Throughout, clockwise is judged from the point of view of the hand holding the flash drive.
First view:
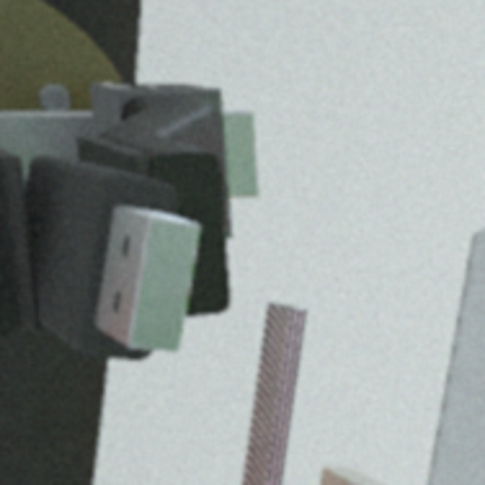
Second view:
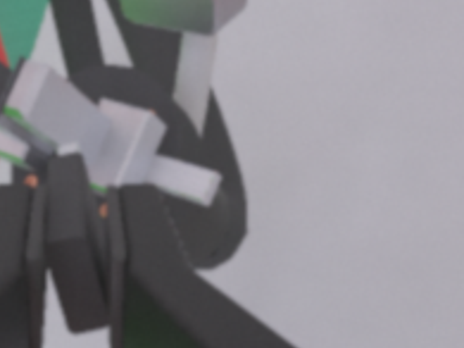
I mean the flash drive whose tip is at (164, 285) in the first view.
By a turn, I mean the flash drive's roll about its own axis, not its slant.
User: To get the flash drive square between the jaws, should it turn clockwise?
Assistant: Yes
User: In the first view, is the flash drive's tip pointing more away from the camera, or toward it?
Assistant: Toward
